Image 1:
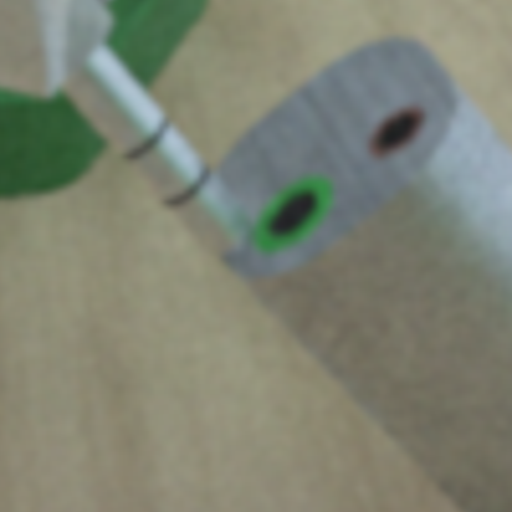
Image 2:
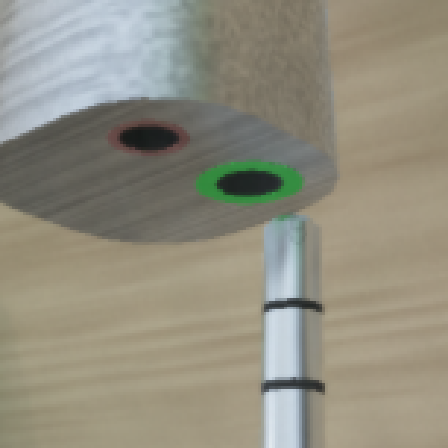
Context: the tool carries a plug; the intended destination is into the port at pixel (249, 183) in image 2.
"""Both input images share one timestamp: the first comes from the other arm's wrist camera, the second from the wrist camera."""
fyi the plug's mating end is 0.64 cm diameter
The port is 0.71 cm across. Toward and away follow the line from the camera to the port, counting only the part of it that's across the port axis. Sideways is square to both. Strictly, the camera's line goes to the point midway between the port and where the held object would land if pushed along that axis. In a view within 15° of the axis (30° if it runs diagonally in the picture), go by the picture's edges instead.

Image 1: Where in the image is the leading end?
[233, 240]

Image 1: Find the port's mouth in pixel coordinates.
[292, 214]

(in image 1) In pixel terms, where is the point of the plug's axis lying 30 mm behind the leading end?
[68, 50]

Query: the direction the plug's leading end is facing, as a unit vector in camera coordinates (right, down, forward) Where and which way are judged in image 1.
[0.53, 0.72, 0.44]

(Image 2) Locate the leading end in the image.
[292, 221]

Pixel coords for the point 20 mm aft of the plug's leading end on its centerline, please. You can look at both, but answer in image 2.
[292, 424]

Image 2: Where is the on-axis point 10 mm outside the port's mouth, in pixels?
[251, 279]

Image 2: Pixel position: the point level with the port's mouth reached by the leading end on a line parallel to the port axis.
[291, 201]

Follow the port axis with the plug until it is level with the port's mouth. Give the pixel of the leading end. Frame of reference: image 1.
[245, 253]

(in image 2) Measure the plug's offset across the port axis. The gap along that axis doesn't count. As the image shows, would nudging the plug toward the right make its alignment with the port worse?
Yes

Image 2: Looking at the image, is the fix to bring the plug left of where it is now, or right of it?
The fix is to bring it left.

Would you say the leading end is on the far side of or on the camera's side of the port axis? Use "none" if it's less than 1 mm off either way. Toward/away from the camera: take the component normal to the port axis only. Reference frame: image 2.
far side

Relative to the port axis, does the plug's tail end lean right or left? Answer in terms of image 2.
left

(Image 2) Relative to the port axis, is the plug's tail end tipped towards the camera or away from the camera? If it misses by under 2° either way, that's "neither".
neither

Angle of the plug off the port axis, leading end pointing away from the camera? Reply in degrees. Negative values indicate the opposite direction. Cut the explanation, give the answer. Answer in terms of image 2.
0

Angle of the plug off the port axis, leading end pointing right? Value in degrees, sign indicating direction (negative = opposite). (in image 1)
-1

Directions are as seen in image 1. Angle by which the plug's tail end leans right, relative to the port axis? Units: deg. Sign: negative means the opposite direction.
1
